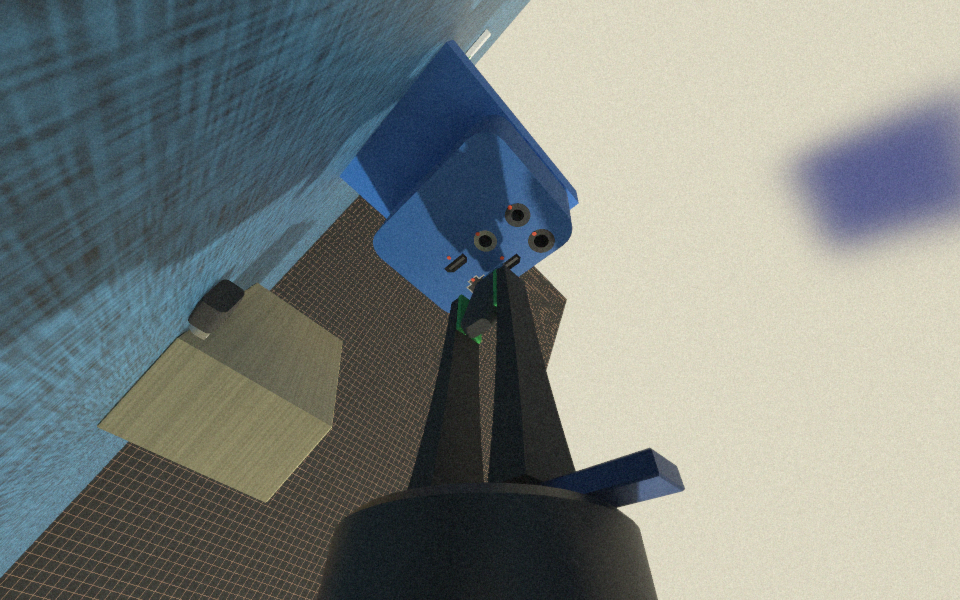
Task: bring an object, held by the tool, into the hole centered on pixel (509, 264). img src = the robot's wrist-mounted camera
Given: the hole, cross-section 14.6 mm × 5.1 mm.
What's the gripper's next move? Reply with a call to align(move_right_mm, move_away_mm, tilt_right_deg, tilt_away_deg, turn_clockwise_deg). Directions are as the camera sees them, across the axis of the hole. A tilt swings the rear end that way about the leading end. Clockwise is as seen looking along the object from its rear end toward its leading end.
align(6.1, -4.0, 4, 3, -1)
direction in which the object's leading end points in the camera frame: [0.18, -0.56, 0.81]
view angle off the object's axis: 31°
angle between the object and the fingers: 14°
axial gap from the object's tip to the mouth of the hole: 2.9 mm
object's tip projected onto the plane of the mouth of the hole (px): (496, 269)
